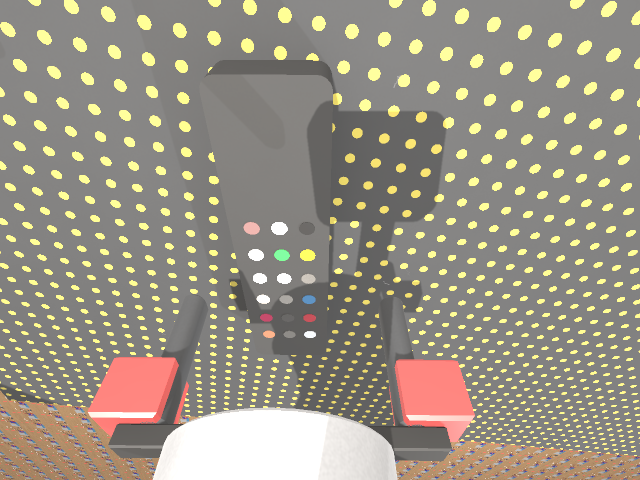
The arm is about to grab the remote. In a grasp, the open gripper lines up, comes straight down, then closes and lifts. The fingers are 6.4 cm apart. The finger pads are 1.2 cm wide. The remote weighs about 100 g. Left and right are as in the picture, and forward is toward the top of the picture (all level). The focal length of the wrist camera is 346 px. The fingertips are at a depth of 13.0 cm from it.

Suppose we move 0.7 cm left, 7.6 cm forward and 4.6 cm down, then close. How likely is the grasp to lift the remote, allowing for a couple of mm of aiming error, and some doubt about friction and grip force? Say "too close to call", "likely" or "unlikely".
unlikely

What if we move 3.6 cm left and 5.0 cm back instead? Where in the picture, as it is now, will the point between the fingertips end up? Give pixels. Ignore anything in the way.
(221, 371)

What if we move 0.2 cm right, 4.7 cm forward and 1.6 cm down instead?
(295, 170)

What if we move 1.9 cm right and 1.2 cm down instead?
(341, 280)

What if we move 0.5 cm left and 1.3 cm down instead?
(283, 278)
